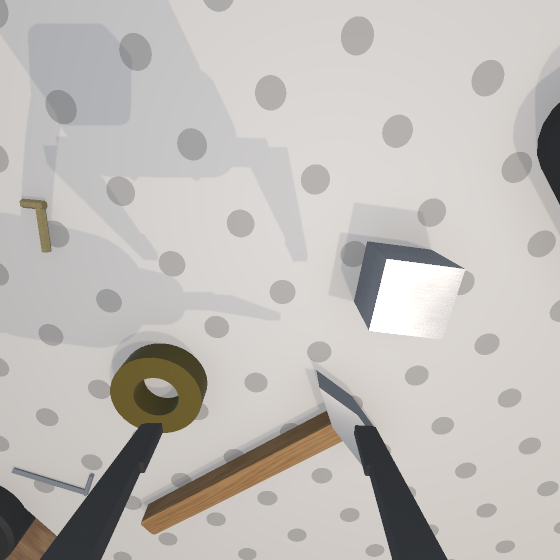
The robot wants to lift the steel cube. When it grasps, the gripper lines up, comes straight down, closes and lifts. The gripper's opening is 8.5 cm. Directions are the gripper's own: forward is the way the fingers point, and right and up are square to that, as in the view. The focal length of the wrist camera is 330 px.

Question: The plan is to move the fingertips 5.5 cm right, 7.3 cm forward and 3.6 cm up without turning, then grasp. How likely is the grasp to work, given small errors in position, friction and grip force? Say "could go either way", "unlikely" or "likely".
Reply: unlikely

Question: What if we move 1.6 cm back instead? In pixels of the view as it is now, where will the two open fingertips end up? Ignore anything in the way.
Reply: [149, 457] and [362, 459]

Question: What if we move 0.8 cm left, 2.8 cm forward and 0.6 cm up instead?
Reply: [164, 377] and [328, 378]

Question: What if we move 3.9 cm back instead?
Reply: [122, 515] and [378, 519]

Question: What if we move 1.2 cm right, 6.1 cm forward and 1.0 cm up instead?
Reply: [215, 339] and [354, 340]
